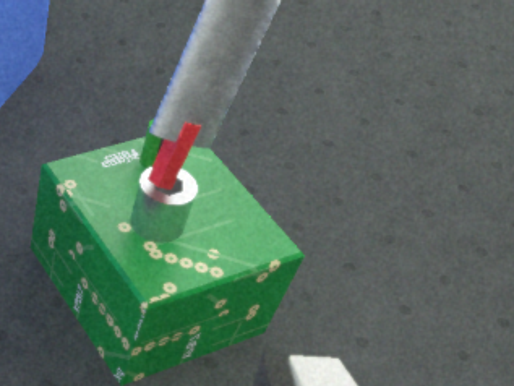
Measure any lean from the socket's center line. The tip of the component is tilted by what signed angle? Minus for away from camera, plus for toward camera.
+20.3°
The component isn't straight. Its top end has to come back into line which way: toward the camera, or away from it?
toward
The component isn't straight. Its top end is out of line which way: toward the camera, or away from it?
away
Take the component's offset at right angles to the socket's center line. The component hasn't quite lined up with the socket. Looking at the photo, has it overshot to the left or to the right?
It has overshot to the left.
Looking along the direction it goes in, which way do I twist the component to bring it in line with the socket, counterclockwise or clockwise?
Twist it 17.8° counterclockwise.
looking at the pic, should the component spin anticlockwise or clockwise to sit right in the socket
anticlockwise
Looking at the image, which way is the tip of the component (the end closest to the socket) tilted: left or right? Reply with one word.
left
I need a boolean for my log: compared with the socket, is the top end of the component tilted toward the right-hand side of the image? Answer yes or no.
yes
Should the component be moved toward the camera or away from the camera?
away from the camera
